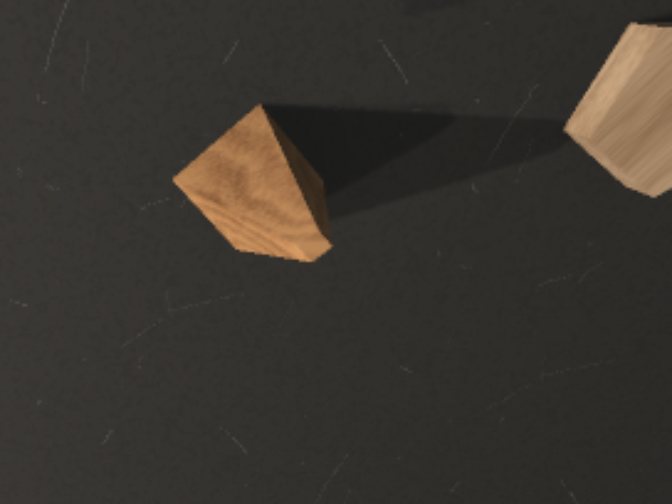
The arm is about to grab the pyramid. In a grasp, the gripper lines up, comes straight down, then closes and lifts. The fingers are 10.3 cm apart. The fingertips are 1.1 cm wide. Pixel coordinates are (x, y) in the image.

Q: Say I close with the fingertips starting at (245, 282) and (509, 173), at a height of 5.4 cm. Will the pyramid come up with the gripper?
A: No
